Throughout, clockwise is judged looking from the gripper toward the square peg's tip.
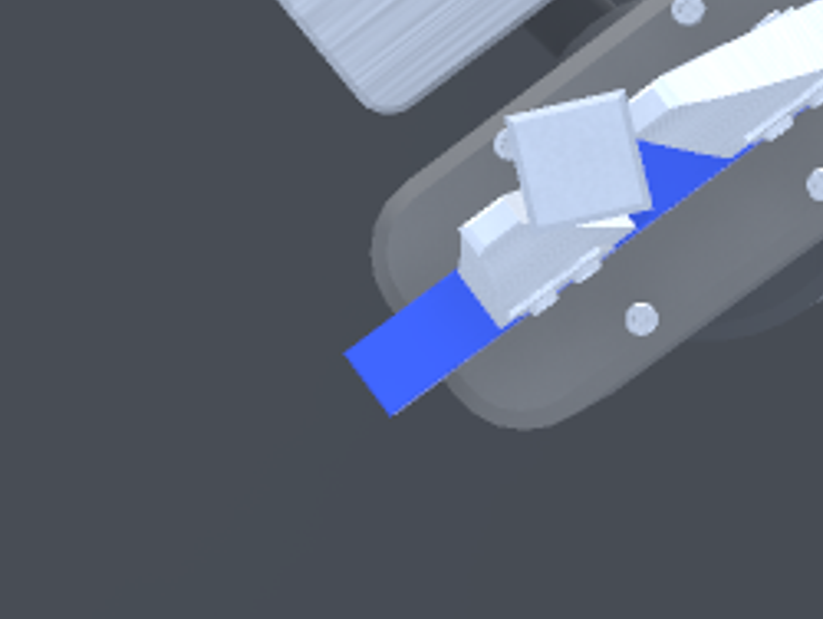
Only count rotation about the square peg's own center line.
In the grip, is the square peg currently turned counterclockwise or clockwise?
counterclockwise

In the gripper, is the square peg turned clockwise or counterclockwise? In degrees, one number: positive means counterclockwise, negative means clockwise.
24.1
